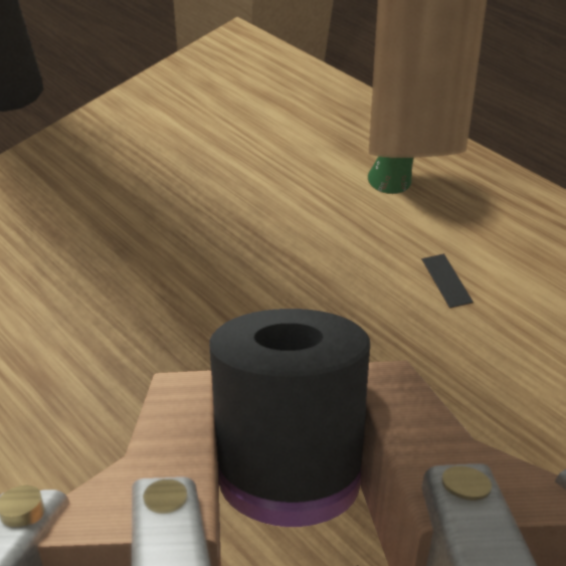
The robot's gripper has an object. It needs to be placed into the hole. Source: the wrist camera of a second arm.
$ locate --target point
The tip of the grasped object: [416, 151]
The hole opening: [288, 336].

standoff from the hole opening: 23.3 mm
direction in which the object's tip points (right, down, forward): [0.07, 0.89, 0.44]
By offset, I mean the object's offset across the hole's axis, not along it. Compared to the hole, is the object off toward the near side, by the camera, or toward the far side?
Toward the near side, 14.1 mm.
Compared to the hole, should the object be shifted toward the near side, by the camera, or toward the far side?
Toward the far side, 14.1 mm.
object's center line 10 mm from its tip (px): [430, 8]
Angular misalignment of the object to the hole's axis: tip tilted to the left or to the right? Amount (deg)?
0.0 degrees
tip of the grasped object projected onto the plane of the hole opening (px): [392, 396]
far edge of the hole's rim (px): [291, 323]
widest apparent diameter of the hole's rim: 69 px
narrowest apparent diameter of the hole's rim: 28 px
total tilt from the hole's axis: 0.0 degrees
